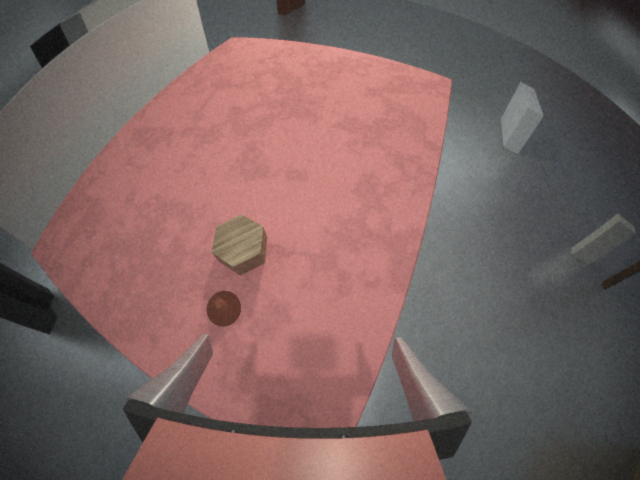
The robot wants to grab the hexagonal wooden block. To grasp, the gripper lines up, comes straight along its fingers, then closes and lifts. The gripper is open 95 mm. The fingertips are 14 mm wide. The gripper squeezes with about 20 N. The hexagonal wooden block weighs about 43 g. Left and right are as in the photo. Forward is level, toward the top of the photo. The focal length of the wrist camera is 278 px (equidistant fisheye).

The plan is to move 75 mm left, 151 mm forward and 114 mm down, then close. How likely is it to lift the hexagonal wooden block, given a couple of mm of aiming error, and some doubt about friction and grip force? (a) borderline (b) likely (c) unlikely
c

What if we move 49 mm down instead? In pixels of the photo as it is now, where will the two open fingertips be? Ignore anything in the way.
(237, 351) and (374, 353)

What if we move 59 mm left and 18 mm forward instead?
(131, 304) and (279, 315)

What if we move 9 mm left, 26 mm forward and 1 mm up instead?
(201, 296) and (374, 299)

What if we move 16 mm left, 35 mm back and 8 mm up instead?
(174, 403) and (366, 417)

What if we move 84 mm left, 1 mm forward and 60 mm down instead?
(147, 339) and (255, 352)

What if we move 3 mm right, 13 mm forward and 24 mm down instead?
(231, 328) and (386, 330)

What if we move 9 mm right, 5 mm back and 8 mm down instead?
(231, 355) and (405, 355)

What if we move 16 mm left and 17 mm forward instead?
(188, 311) and (360, 316)
